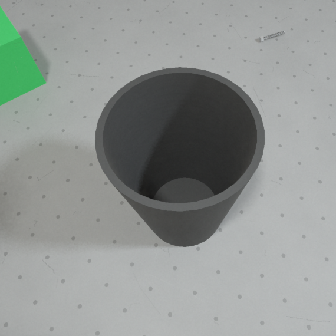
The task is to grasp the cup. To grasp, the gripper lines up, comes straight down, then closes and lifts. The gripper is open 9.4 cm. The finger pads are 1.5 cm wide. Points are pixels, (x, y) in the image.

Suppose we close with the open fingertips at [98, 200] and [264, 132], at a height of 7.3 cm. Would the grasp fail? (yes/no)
no
